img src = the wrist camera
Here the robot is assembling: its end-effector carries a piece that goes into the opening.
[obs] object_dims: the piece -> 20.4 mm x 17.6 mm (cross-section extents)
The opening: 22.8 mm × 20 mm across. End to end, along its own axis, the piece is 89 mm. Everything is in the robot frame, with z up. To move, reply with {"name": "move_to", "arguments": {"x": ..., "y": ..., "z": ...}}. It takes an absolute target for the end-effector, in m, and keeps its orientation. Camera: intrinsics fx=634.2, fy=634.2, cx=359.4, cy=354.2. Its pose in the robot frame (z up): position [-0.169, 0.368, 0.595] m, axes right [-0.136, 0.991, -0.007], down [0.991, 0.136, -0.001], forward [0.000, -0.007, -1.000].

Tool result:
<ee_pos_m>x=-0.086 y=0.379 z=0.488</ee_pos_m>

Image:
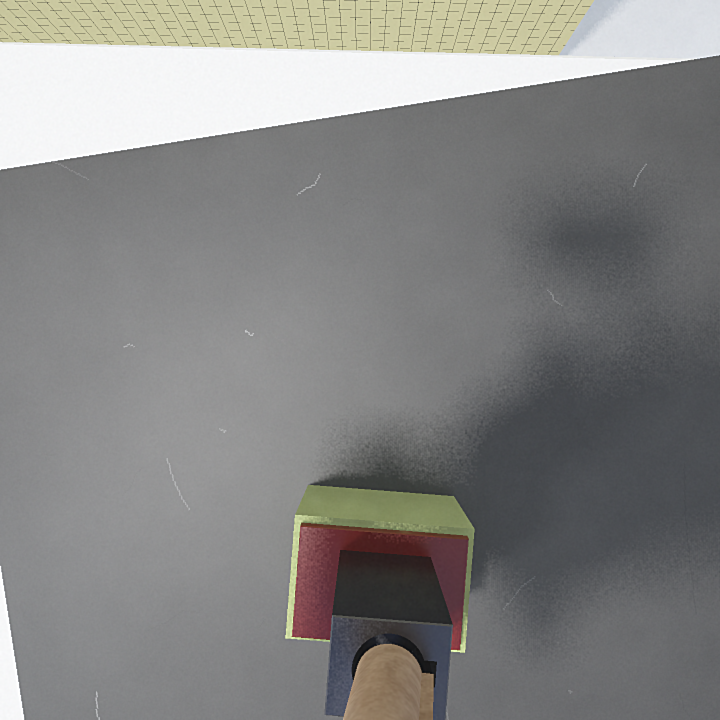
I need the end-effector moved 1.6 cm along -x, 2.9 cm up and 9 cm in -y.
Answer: {"name": "move_to", "arguments": {"x": -0.102, "y": 0.289, "z": 0.517}}
